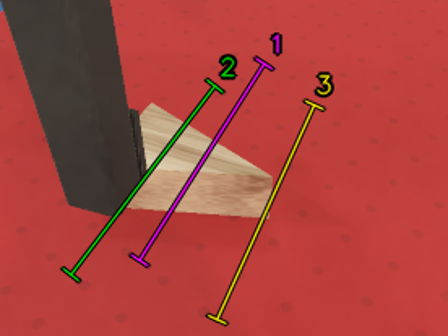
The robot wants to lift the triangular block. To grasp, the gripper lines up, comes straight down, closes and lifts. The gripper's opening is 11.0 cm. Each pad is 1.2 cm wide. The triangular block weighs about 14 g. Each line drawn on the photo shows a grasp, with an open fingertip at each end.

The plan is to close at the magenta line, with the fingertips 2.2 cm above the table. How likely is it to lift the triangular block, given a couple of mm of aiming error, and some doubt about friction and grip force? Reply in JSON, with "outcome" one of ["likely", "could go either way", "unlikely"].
{"outcome": "unlikely"}
